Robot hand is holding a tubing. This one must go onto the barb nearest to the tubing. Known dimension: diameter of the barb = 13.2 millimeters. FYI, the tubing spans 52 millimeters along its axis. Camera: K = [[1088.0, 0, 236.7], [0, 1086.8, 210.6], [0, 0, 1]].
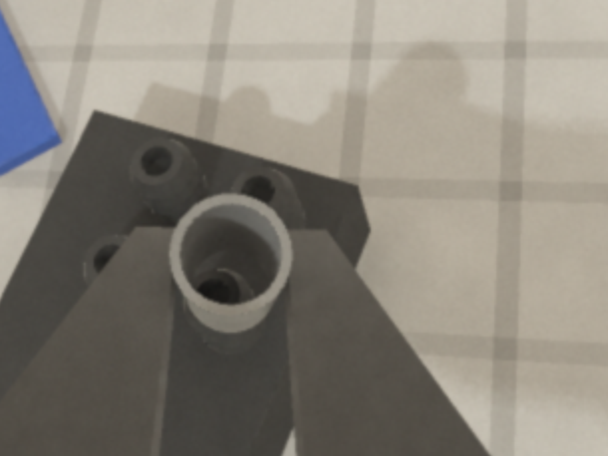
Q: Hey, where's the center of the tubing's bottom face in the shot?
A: (230, 287)
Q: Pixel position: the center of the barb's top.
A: (212, 295)
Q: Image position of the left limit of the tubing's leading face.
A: (185, 290)
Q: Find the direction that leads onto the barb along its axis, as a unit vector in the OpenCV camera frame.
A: [0.22, 0.39, 0.89]
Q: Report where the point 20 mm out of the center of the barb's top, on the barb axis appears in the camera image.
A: (183, 256)
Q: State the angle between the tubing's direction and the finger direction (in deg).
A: 35
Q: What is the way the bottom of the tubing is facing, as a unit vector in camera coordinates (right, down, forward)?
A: [-0.01, 0.15, 0.99]
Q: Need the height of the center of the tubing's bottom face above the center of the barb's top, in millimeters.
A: 2.8
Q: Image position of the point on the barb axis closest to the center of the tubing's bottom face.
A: (208, 290)
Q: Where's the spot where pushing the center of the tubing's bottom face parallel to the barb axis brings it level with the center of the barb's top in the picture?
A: (233, 292)
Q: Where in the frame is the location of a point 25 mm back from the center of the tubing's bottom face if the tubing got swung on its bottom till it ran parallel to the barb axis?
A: (195, 235)
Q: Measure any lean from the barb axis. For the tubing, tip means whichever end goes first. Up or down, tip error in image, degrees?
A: Up 15°
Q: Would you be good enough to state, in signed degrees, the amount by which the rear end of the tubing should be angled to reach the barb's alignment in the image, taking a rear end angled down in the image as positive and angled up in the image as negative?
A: -15°
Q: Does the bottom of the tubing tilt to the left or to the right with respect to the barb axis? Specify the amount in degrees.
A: 13° left
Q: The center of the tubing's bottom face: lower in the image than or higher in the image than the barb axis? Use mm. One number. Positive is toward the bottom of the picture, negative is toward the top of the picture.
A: -0.3
